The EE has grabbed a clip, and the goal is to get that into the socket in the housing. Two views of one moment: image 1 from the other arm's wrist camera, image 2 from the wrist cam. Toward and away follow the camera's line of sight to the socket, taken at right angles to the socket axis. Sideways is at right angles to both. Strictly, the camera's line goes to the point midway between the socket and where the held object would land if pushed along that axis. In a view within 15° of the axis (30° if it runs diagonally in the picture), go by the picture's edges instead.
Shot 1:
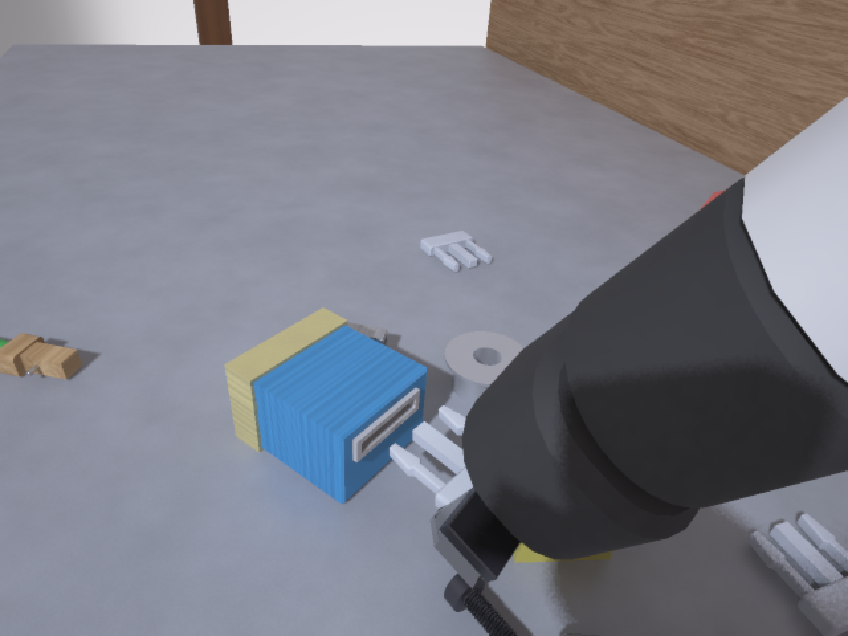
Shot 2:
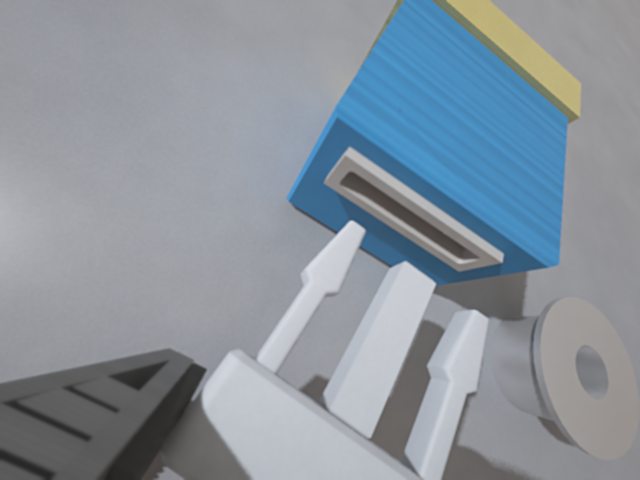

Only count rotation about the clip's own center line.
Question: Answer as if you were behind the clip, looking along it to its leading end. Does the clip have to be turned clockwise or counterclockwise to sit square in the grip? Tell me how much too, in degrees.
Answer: 0 degrees
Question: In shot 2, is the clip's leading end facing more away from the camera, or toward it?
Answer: Away
